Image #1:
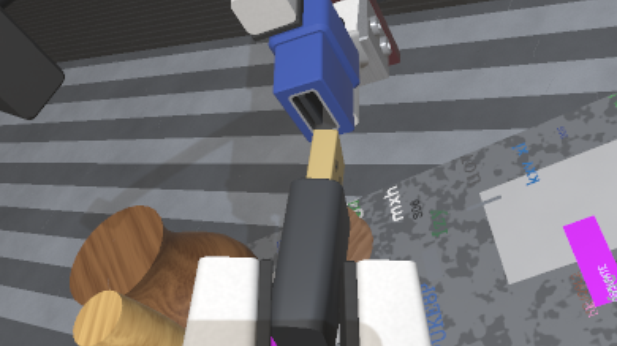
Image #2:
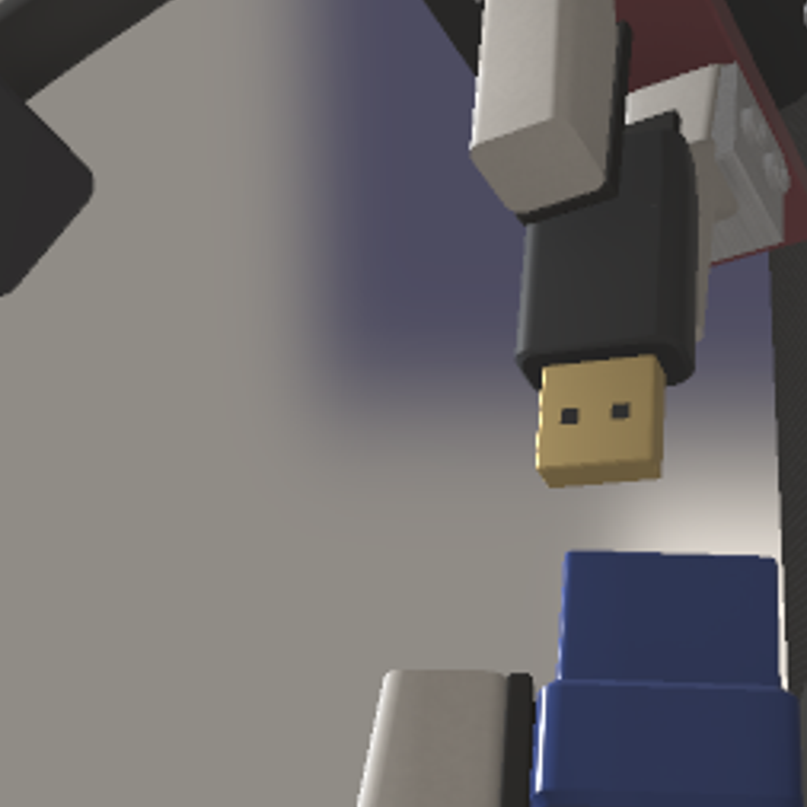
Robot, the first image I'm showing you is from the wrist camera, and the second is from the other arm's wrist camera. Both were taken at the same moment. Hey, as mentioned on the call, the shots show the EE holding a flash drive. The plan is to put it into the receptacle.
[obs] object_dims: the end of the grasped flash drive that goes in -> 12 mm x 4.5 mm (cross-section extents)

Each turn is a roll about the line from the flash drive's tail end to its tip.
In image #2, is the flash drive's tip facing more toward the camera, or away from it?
Toward
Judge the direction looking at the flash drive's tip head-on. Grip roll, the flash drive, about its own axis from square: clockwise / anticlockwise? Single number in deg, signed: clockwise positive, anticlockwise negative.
11
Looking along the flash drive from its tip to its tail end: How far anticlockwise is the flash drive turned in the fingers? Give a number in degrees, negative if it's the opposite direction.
-11
